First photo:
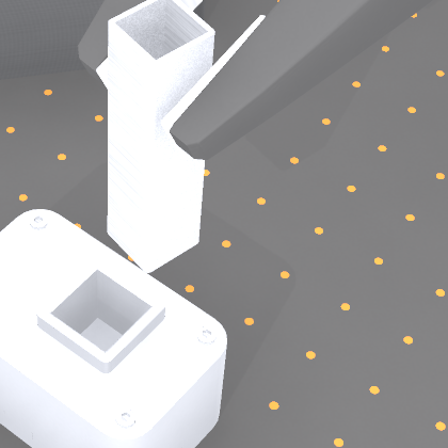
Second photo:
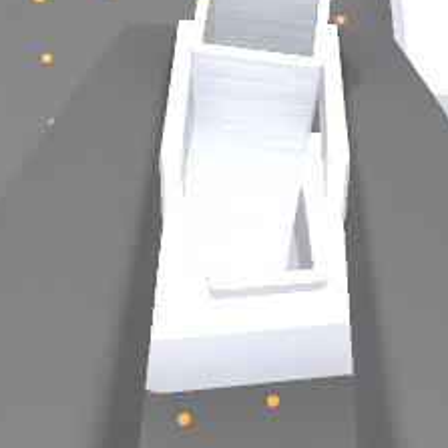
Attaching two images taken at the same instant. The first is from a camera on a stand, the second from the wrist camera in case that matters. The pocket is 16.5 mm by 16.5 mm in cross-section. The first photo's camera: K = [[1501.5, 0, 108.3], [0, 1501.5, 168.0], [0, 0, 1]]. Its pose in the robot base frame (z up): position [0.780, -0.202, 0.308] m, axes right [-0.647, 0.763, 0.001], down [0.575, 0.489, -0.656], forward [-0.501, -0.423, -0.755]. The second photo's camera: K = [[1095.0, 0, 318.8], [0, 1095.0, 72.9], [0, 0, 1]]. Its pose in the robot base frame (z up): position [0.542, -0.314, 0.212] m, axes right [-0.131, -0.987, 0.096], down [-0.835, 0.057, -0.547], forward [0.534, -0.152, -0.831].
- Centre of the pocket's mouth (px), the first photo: [101, 308]
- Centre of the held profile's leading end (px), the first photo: [153, 236]
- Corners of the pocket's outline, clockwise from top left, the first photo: [50, 311], [97, 268], [151, 305], [105, 350]
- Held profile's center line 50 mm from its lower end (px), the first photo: [159, 76]
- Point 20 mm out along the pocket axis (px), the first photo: [101, 255]
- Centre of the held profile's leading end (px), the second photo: [242, 237]
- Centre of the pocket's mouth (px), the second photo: [264, 229]
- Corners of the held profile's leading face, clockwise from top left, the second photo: [203, 190], [292, 201], [283, 285], [189, 274]
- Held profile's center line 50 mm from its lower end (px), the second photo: [257, 69]
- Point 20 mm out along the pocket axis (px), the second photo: [270, 179]
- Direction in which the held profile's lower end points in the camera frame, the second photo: [-0.10, 0.54, 0.83]
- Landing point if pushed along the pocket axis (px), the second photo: [237, 287]
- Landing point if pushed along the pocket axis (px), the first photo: [150, 293]

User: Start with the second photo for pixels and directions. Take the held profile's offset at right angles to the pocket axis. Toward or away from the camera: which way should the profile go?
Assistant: Away from the camera

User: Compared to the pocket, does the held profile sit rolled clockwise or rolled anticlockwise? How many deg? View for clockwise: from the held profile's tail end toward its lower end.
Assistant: Clockwise, 12.6 deg

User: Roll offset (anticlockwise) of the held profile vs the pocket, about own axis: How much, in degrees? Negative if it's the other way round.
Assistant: -12.6

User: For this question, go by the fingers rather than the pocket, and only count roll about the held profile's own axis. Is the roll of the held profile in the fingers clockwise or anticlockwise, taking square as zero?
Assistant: Clockwise

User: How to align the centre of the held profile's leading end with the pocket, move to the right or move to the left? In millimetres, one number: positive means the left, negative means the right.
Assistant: -3.7

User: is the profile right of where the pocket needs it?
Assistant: no

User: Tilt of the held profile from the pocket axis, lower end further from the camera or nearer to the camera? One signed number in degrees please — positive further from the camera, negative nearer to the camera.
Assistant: 0.2

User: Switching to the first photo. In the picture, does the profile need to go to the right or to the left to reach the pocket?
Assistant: It needs to go to the left.
